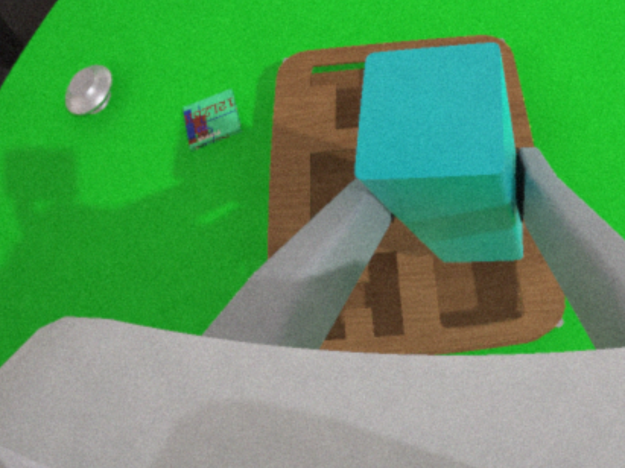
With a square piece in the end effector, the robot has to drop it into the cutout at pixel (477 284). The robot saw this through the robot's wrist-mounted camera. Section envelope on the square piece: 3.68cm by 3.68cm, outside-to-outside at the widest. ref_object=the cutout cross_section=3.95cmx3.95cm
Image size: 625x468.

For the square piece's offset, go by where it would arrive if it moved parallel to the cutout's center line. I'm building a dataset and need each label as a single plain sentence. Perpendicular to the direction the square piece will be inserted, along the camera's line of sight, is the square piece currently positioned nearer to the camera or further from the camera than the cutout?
It is positioned further from the camera.
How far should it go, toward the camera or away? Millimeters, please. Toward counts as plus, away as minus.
+23.1 mm
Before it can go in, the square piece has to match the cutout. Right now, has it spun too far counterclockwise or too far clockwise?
clockwise
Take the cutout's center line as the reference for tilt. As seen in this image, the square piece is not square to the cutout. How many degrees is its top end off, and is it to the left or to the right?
9 degrees, to the left
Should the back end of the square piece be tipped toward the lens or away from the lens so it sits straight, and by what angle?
Away from the lens, 7°
